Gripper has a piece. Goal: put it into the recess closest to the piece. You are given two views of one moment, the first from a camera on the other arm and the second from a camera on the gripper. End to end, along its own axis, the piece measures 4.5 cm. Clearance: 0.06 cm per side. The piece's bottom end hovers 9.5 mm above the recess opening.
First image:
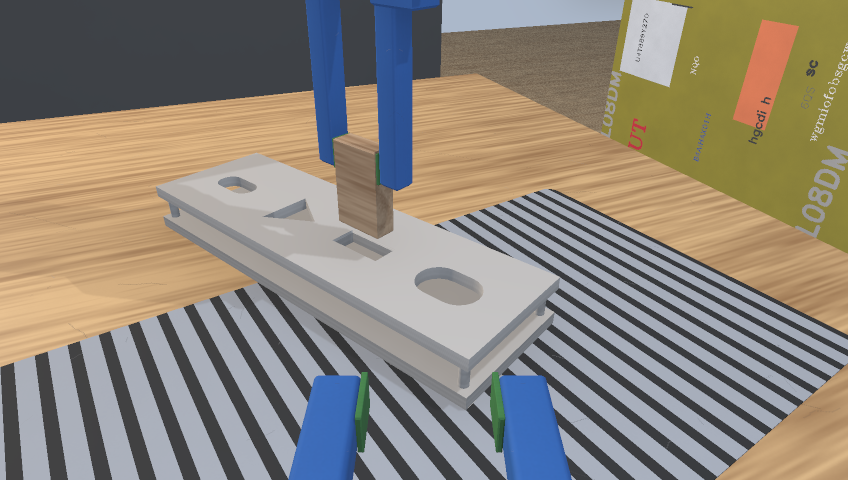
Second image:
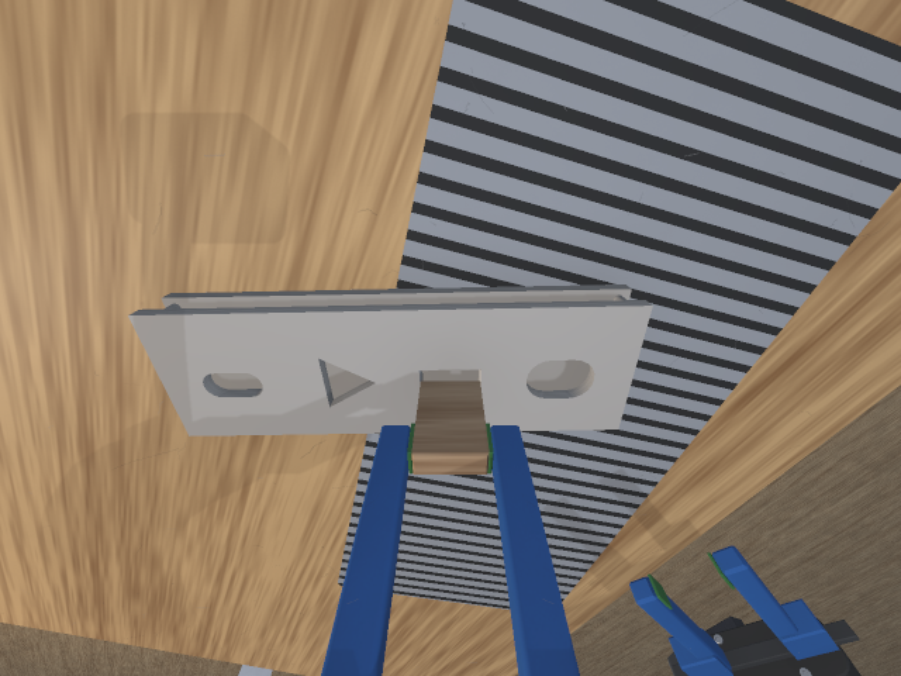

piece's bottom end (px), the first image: [366, 226]
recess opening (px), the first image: [363, 244]
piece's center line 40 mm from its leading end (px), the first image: [362, 152]
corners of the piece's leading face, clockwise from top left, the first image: [341, 221], [355, 215], [391, 231], [377, 239]
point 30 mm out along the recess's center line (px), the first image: [360, 191]
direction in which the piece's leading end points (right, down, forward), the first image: [-0.02, 0.86, 0.50]
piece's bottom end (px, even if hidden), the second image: [450, 389]
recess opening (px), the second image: [450, 381]
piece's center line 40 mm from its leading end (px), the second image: [450, 454]
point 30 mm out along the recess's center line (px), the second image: [450, 423]
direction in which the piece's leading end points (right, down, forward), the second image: [0.00, -0.48, 0.88]
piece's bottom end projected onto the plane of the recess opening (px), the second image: [450, 377]
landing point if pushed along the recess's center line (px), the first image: [366, 242]
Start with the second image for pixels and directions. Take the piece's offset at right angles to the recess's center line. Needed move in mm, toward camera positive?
-2 mm
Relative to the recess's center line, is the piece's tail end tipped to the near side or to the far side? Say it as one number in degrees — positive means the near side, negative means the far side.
0
